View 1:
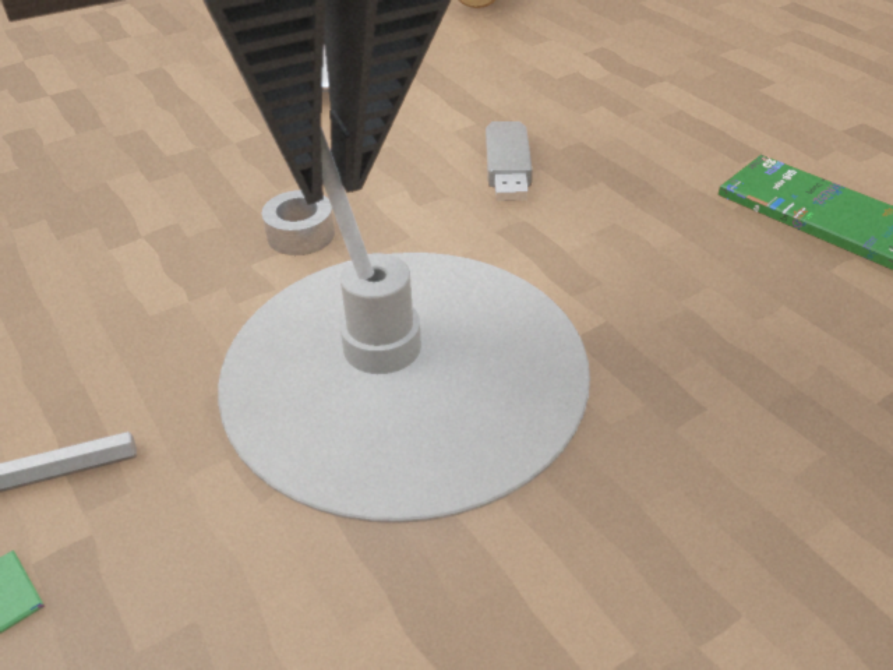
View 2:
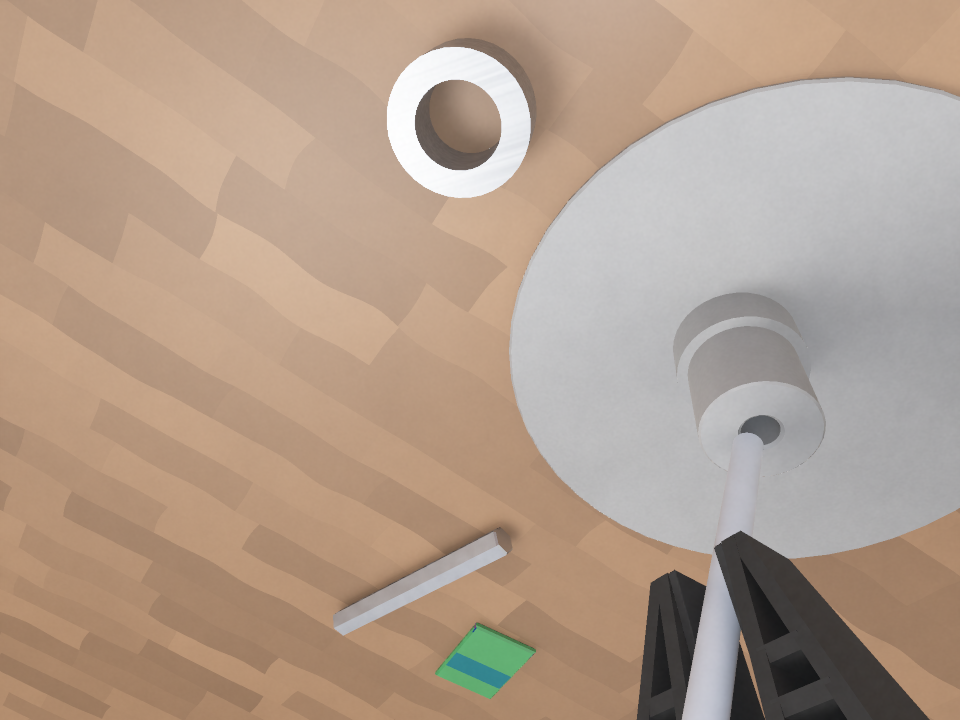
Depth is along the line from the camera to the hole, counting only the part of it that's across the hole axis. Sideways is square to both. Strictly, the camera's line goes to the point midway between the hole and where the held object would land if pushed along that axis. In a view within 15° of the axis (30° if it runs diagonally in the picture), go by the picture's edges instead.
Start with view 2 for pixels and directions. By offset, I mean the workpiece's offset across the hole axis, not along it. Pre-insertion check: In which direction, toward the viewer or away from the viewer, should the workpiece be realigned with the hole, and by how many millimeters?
Toward the viewer, 1 mm
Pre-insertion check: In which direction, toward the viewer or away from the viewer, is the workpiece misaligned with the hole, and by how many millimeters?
Away from the viewer, 1 mm
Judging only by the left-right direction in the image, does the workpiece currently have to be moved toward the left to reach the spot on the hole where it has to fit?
No
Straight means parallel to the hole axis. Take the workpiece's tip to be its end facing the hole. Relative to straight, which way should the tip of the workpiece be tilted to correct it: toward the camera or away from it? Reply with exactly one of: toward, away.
toward
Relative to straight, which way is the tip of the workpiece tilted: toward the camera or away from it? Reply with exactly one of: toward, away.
away
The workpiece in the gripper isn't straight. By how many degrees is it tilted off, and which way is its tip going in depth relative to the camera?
6°, tip away from the camera
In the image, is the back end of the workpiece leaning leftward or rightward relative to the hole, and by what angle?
Leftward, 13°
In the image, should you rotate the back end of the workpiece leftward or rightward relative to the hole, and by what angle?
Rightward, 13°
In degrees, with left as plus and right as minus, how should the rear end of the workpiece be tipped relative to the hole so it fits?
-13°
